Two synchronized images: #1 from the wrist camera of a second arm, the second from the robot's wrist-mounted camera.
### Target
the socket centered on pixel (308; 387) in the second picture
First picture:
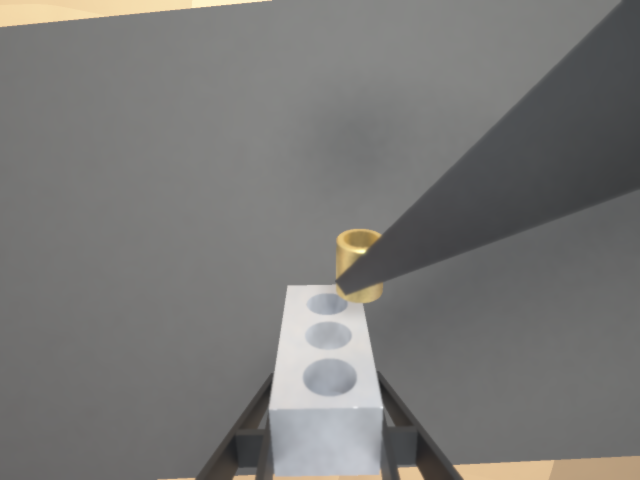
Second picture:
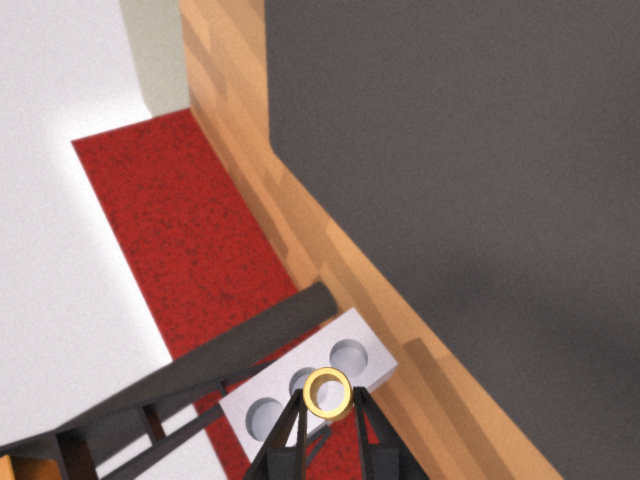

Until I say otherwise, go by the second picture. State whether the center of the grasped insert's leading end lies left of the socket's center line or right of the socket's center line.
Right
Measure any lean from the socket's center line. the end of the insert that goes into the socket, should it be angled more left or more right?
left
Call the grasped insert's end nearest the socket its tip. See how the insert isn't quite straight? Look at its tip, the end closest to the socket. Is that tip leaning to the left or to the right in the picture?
Right
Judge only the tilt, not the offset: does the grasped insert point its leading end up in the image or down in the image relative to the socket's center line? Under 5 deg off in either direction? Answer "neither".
neither
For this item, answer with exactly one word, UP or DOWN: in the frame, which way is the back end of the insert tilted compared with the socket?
DOWN
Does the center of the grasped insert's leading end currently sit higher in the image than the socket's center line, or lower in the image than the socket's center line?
Lower
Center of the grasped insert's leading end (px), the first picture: (359, 289)
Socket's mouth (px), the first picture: (328, 334)
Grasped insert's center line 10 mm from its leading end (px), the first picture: (360, 261)
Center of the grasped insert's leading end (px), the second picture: (332, 397)
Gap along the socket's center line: 14 mm
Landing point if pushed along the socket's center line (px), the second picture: (333, 403)
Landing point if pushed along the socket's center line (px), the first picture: (358, 326)
